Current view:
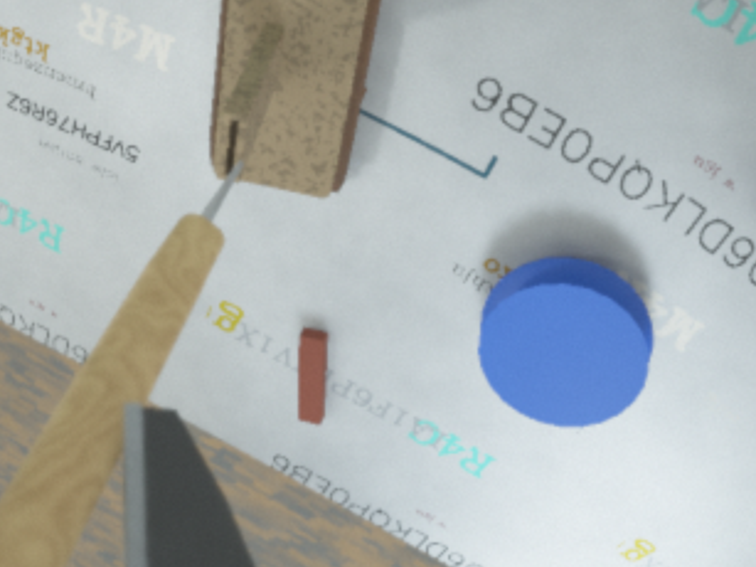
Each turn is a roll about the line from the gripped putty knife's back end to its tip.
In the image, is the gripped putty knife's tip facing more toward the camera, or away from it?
Away
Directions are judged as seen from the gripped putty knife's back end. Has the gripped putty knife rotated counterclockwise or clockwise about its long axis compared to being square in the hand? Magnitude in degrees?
Clockwise, 29°
